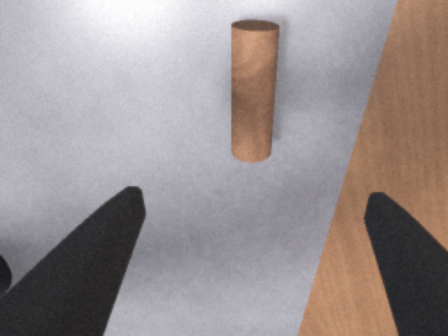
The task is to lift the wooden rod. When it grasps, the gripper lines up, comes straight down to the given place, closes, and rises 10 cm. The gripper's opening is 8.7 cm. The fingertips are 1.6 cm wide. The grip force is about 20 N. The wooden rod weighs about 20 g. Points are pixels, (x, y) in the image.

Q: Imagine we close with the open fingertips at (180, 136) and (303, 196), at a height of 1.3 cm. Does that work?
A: No.
